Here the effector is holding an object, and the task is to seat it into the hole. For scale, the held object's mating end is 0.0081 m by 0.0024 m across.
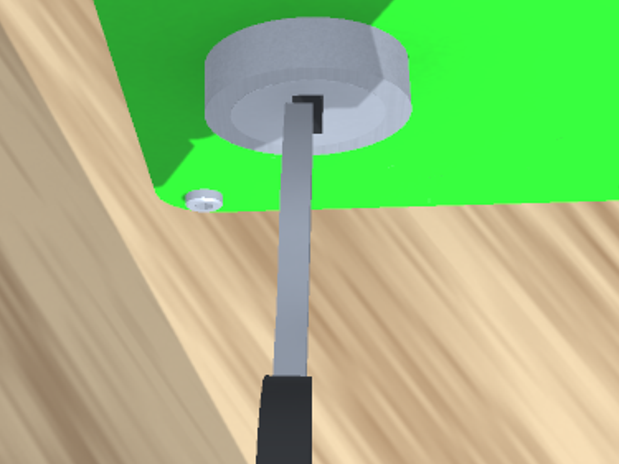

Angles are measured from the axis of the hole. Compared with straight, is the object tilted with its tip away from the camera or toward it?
It's tilted with its tip away from the camera.
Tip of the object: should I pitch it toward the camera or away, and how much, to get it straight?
Toward, 7.5°
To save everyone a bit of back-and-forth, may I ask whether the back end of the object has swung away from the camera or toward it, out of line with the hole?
Toward
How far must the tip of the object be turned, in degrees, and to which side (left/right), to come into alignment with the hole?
3.1 degrees, left
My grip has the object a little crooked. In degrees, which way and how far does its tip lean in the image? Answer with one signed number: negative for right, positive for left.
-3.1°
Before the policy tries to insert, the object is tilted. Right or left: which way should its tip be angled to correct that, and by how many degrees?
Left, 3.1 degrees
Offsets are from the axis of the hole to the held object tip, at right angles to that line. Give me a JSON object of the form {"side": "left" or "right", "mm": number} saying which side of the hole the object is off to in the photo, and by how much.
{"side": "left", "mm": 0.8}
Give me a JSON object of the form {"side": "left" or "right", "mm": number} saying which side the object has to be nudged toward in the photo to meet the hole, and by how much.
{"side": "right", "mm": 0.8}
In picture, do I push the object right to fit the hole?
Yes
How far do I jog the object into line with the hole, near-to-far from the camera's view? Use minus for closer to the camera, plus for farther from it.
+3.7 mm
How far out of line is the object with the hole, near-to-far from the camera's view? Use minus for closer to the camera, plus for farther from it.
-3.7 mm
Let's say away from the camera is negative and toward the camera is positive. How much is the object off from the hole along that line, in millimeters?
+3.7 mm
